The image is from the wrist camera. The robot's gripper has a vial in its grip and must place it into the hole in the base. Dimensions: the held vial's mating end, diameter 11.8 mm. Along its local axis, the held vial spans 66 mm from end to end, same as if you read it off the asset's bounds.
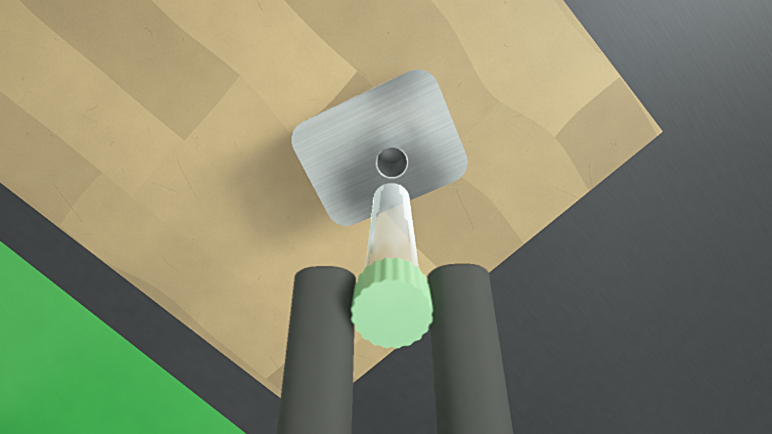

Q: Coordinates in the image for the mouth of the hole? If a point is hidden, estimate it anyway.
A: [391, 162]
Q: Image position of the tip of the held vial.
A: [391, 199]
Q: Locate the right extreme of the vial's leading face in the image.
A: [407, 199]
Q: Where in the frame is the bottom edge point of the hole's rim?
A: [391, 177]
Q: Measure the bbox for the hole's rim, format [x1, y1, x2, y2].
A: [376, 147, 407, 177]
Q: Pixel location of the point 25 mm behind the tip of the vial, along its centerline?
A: [391, 228]
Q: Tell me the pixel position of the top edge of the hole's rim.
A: [392, 147]
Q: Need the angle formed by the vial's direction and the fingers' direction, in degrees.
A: 38 deg
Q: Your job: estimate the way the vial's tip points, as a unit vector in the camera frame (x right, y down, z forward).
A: [0.01, -0.35, 0.94]
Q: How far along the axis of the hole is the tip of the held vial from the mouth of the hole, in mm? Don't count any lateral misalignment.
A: Hard to tell from nearly end-on: about 34 to 53 mm. A side view would help.
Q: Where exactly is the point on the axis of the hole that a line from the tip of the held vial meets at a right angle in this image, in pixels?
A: [392, 189]
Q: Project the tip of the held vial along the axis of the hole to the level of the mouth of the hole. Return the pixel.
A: [391, 170]
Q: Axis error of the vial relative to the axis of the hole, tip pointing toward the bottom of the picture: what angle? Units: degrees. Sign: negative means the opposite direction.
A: -2
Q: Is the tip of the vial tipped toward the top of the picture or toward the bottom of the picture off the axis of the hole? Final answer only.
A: Up
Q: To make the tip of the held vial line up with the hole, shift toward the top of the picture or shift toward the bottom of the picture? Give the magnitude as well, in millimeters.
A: Up, 3 mm
